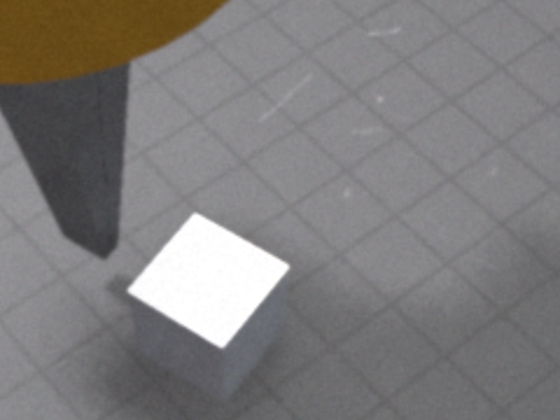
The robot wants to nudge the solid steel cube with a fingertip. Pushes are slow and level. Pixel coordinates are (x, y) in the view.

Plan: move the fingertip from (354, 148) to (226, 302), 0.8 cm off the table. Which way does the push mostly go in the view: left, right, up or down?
down

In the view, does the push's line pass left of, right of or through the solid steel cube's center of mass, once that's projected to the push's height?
Through it

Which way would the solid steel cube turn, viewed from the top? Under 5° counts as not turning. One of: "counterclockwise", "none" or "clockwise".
none
